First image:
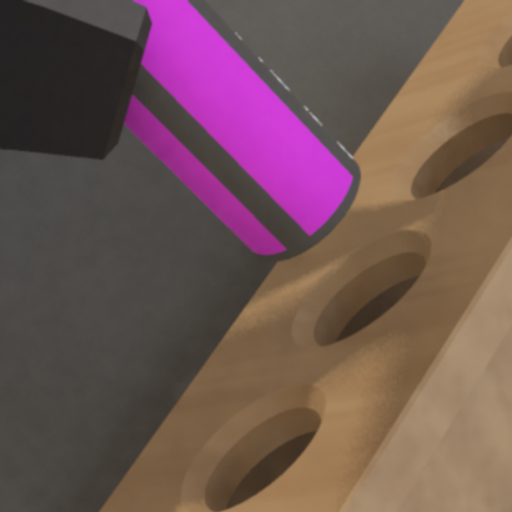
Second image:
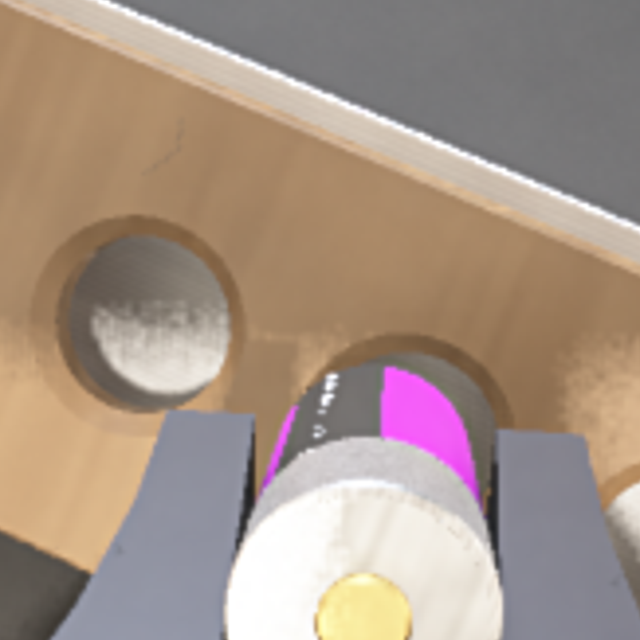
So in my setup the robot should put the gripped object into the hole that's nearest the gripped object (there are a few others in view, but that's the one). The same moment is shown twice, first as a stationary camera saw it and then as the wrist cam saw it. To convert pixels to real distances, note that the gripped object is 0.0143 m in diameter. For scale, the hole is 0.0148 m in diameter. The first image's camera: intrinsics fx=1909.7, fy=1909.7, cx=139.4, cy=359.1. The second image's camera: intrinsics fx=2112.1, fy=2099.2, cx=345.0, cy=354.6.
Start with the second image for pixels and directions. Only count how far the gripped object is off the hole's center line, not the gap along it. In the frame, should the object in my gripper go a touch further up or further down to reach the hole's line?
down

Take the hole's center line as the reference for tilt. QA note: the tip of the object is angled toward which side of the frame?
Left

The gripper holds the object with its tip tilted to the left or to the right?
The tip is tilted to the left.
